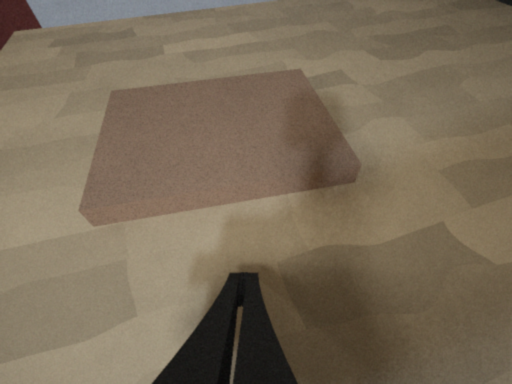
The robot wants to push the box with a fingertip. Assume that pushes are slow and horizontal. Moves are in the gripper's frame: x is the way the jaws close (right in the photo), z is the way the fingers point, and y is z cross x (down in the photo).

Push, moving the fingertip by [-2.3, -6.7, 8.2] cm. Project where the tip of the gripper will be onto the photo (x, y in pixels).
[221, 151]

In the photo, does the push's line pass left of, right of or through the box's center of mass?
Through it

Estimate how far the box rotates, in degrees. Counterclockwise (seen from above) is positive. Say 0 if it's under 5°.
0
